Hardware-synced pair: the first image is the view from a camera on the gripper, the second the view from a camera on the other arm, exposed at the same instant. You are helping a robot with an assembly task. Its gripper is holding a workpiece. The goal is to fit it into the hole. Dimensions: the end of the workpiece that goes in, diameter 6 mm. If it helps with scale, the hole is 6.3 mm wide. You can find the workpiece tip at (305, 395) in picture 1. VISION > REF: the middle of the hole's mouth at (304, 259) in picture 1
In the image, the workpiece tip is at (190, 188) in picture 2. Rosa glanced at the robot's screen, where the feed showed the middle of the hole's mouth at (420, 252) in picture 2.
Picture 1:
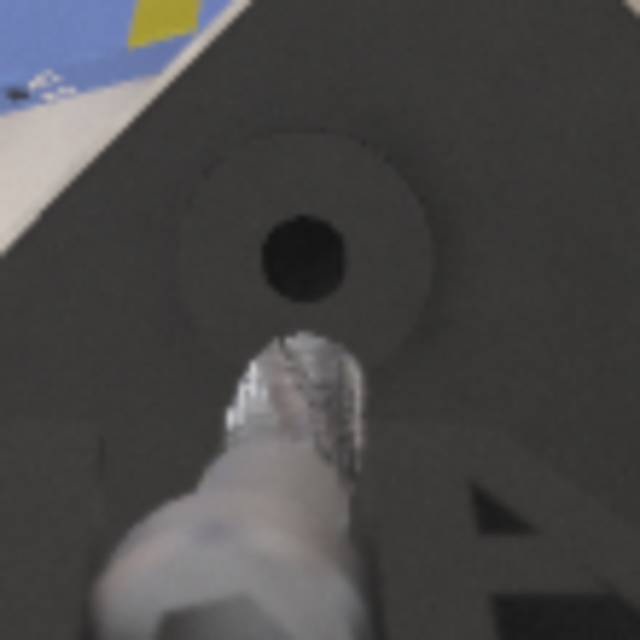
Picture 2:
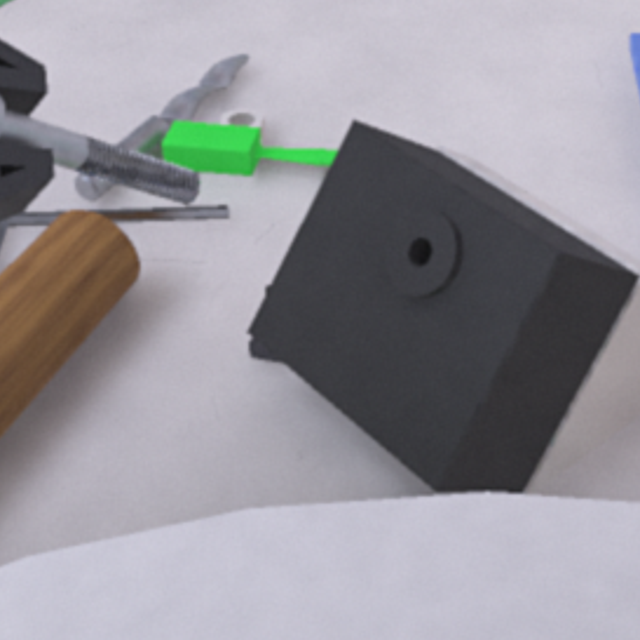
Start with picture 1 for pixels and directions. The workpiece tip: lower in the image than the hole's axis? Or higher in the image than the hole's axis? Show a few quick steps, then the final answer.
Tip at (305, 395), hole at (304, 259)
Gap along the axis ≈ 66.8 mm
Pushed straight in, it lands at (303, 239)
Its miss has a component of 20.5 px up in the image
Scale that way ≈ 13.81 px/mm
Offset = 20.5 / 13.81 = 1.5 mm
=> Higher

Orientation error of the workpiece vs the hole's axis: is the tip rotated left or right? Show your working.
Tip at (305, 395)
30 mm back along its center line: (258, 557)
If it were straight, that would be at (307, 537)
The difference has a component of 48.7 px left
At about 28.25 px/mm, that's 48.7 / 28.25 = 1.7 mm
Its back end leans asin(1.7 / 30) = 3° that way, so its tip points right
=> Right
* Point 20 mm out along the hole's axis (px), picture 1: (304, 296)
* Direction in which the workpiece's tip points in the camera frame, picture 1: [0.08, -0.15, 0.98]
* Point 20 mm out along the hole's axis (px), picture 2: (359, 236)
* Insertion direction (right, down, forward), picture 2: [0.56, 0.18, 0.81]
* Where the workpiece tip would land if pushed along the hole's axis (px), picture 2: (425, 249)

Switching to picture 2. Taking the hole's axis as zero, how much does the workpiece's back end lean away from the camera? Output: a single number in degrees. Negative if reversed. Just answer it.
+3

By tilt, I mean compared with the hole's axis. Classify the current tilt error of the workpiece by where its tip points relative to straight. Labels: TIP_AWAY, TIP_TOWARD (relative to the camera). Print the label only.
TIP_TOWARD
